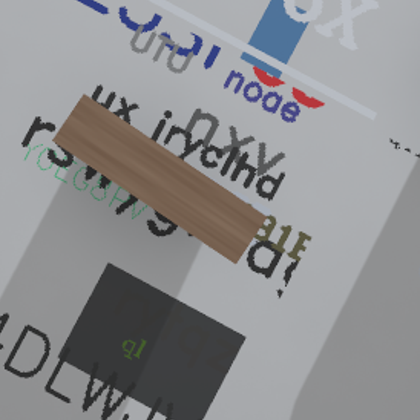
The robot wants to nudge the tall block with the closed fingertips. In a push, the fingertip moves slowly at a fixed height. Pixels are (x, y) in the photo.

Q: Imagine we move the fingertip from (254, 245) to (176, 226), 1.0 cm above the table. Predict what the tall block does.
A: It slides, and turns clockwise by about 20° (seen from above).
